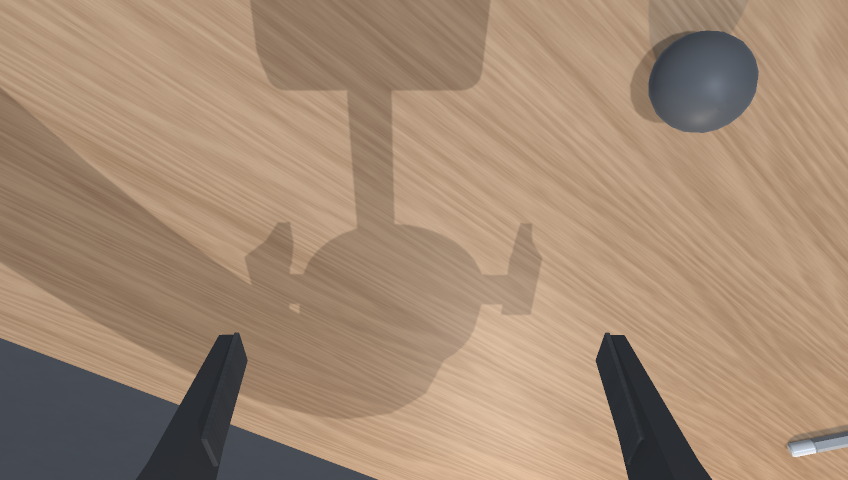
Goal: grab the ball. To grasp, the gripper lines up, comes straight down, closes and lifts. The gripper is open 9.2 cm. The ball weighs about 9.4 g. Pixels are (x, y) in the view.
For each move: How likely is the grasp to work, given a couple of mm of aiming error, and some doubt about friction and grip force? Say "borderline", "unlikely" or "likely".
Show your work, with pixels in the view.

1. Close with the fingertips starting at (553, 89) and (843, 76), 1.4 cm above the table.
Way in: clear.
The fingers overlap it by 1.7 cm from their tips.
Width at the pads: 3.0 cm
Once gripped, the pads press on it head-on.
Weight: about 9.4 g
Center of mass: (701, 82), 0.1 cm horizontally from the middle of where it's gripped
The pads can hold that.
Answer: likely
